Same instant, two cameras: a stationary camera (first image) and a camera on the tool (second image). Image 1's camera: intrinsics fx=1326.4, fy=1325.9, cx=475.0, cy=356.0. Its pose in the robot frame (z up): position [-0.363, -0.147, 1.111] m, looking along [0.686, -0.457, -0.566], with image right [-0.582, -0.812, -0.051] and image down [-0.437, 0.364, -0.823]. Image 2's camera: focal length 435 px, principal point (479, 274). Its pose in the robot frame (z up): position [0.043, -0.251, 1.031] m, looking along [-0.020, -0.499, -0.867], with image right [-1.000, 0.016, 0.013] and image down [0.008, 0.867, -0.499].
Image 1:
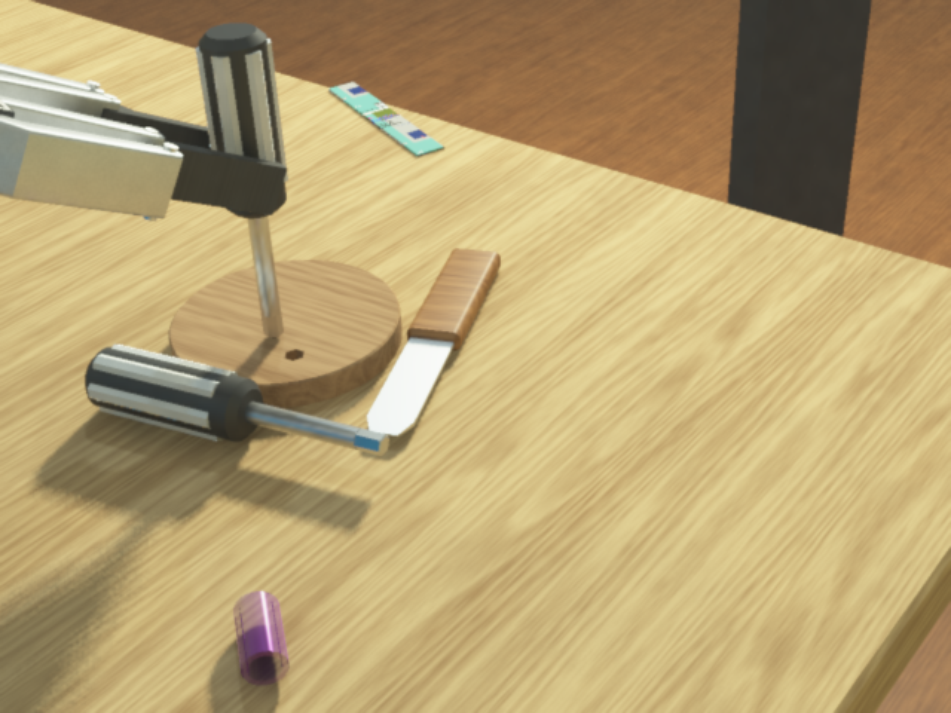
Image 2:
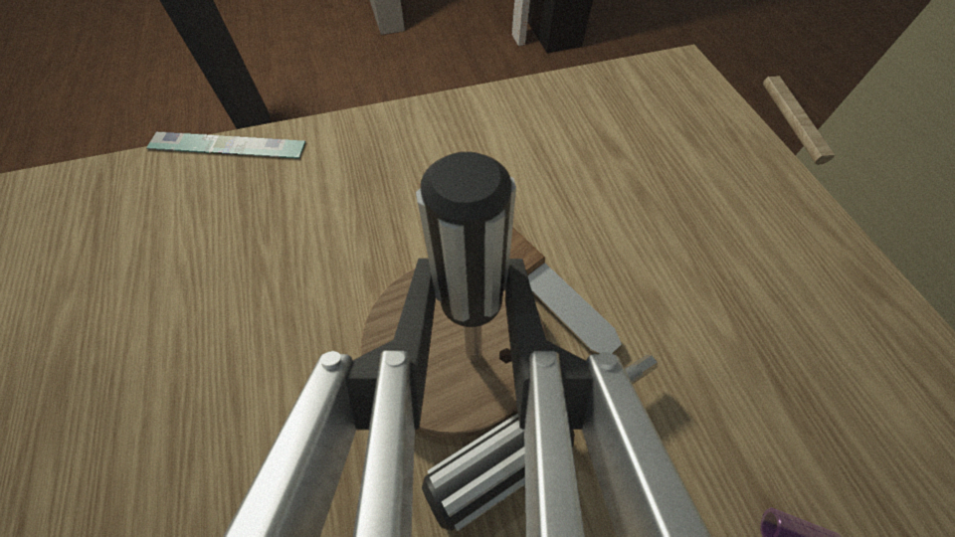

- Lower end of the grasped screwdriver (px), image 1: (274, 333)
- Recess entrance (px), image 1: (294, 354)
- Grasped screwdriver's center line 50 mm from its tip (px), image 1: (257, 219)
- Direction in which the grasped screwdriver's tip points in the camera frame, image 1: [0.04, 0.84, 0.54]
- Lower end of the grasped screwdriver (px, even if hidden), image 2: (474, 354)
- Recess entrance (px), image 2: (506, 355)
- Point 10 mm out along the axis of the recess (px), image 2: (508, 348)
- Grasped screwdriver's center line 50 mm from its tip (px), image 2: (471, 307)
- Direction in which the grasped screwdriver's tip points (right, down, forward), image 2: [0.01, 0.52, 0.85]
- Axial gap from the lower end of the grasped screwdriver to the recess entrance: 1.5 mm
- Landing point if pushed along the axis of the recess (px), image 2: (474, 356)
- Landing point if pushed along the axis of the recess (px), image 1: (274, 337)

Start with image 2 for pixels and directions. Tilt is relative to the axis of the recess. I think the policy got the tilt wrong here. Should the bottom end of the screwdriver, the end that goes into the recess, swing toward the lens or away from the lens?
away

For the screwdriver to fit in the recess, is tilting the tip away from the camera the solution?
Yes

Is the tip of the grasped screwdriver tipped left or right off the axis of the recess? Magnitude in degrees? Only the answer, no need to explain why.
Right, 1°

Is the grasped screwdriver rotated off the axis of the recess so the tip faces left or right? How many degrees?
Right, 1°

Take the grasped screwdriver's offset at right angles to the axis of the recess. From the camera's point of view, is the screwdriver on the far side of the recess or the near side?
The near side

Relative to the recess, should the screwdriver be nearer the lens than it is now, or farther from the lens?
Farther

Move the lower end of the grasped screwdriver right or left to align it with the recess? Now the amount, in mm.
Right, 15.8 mm

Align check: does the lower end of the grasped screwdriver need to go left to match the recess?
No

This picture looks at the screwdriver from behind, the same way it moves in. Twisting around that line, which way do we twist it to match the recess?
Counterclockwise.

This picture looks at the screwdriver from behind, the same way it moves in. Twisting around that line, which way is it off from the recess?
Clockwise.

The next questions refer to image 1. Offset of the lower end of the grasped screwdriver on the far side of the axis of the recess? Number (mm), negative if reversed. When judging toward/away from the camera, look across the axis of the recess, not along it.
+14.6

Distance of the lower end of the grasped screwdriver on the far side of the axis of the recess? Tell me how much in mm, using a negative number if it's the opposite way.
+14.6
